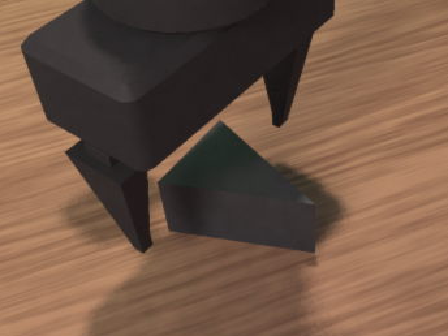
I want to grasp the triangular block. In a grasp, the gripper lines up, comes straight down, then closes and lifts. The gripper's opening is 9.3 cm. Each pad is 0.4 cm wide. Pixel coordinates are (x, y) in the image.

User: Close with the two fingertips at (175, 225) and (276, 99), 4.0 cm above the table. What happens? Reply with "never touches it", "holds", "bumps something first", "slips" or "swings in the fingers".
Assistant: never touches it
